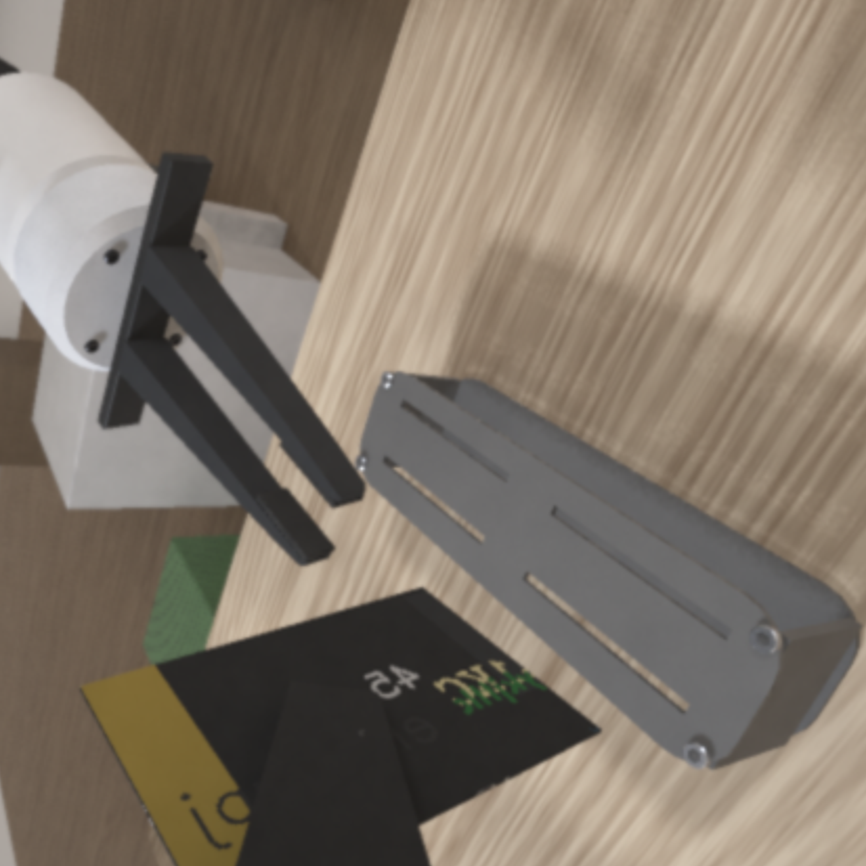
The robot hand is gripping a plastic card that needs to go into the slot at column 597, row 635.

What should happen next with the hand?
Swing the plastic card's back end 8 deg up in the image, pivoting on its tip. Roll it 3 deg clockwise, as seen from its back end. Move the plastic card 0.0096 m farther from the camera. Then guide it straight in.
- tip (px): (502, 651)
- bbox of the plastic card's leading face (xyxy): [426, 589, 597, 728]
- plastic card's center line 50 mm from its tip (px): (317, 721)
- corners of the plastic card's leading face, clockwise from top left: (426, 589), (597, 724), (595, 728), (426, 592)
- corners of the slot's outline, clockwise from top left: (526, 570), (689, 704), (683, 714), (522, 579)
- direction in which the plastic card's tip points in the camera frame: [0.83, -0.14, 0.54]
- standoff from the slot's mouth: 0.0443 m
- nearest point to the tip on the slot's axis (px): (472, 655)
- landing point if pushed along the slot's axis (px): (627, 630)
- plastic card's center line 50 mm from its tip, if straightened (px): (312, 682)
